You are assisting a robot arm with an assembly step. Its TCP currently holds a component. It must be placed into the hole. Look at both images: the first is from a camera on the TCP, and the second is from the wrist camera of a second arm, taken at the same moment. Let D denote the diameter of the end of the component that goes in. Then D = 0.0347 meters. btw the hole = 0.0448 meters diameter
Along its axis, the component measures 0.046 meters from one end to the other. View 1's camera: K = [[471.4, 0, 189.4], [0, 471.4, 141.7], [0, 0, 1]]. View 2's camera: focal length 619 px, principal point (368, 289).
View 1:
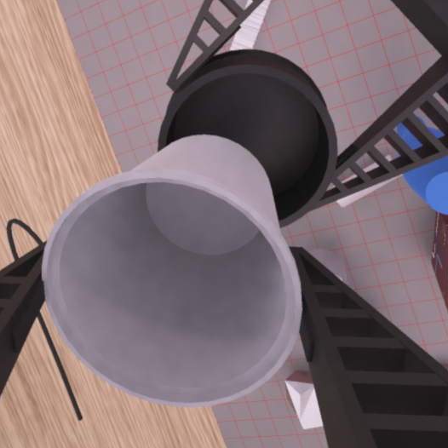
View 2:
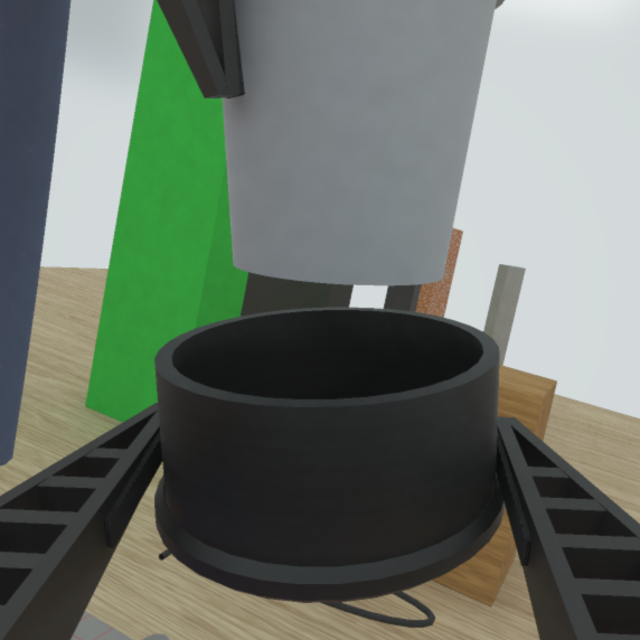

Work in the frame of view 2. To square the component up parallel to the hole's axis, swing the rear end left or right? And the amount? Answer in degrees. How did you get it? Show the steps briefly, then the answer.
Leading end at (339, 268)
30 mm back along its center line: (351, 82)
If it were straight, that would be at (335, 80)
The difference has a component of 15.3 px right
At about 6.31 px/mm, that's 15.3 / 6.31 = 2.4 mm
Its rear end leans asin(2.4 / 30) = 5° that way, so its leading end points left
Answer: 5° left
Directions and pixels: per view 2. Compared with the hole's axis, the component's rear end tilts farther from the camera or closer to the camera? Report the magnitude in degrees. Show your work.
If it were straight, the component would be seen about 81° from end-on
It's seen about 83° from end-on
Its rear end leans 83 - 81 = 2° farther from the camera, so its leading end points closer to the camera
Answer: 2° farther
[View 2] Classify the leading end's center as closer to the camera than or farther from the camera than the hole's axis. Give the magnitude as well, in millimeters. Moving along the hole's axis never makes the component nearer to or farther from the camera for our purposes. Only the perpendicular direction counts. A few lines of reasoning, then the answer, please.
View 2: leading end at (339, 268), hole at (329, 344)
View 1: leading end at (206, 197), hole at (245, 154)
Let g be the gap along the axis, d the offset away from view 2's camera, and s the offset to the right in view 2
s ≈ 1.7 mm
In view 2 it looks 12.5 mm out along the axis: 0.96 g + 0.28 d = 12.5
In view 1 it looks -10.6 mm across the axis (right is positive): -0.68 d - 0.74 s = -10.6
Solving: g = 9.0 mm, d = 13.7 mm
Answer: 13.7 mm farther
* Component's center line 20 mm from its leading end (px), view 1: (192, 231)
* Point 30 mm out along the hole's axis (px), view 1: (246, 199)
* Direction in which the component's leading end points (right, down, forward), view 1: [0.19, -0.27, 0.94]
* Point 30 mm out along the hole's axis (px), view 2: (325, 135)
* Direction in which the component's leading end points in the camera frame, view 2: [-0.07, 0.99, 0.16]
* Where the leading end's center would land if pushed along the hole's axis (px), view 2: (340, 321)
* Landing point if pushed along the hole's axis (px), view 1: (208, 184)
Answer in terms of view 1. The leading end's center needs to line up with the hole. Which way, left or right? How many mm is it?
9.5 mm right
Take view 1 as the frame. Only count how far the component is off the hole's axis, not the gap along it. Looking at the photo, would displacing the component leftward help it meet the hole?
No
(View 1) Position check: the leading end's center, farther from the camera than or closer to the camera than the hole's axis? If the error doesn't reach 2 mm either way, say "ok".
Farther
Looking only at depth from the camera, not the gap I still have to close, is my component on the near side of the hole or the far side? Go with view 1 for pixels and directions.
It's on the far side.
